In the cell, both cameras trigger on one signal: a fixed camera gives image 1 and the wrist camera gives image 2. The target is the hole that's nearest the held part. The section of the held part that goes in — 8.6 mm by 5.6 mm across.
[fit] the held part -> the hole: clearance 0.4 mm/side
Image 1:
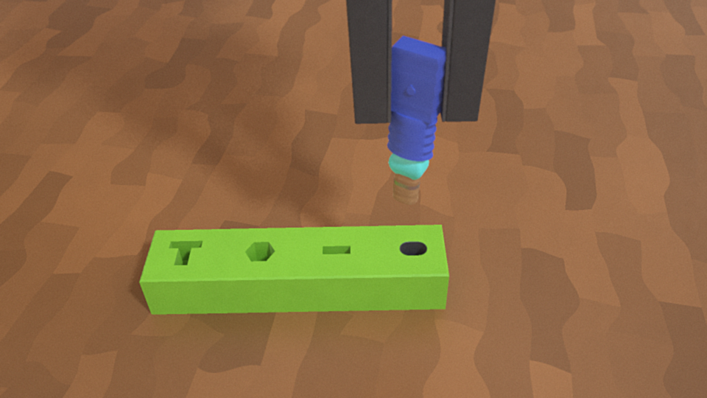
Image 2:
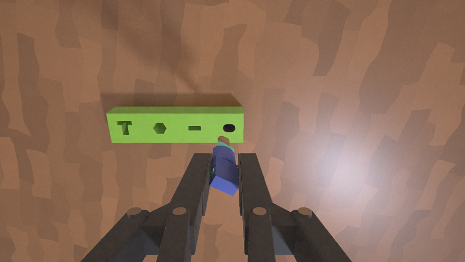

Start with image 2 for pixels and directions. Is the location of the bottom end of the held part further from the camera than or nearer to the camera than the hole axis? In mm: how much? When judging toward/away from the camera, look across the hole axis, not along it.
nearer, 0.1 mm

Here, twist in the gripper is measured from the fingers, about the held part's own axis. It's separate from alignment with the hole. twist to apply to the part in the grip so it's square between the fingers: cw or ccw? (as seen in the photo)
ccw

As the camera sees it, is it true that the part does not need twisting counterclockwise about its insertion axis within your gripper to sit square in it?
No

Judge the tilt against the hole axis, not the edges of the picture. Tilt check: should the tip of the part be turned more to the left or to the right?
right

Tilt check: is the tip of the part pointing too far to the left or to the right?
left

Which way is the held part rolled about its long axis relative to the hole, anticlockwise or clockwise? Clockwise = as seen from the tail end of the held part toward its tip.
clockwise

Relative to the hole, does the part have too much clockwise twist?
Yes.

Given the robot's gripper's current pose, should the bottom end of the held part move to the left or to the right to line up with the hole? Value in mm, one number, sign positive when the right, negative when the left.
3.6

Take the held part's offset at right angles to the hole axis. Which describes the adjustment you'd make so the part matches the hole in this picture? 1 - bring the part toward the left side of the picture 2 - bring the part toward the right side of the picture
2
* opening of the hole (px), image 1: (413, 248)
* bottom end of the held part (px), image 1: (405, 197)
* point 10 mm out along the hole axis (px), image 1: (414, 228)
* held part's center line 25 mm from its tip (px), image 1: (411, 137)
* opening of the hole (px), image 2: (229, 128)
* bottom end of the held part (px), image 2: (223, 140)
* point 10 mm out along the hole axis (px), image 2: (229, 132)
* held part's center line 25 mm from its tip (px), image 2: (223, 157)
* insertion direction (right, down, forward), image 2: [0.00, -0.37, 0.93]
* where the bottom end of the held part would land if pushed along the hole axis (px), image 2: (224, 127)
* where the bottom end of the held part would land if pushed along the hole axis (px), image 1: (403, 248)
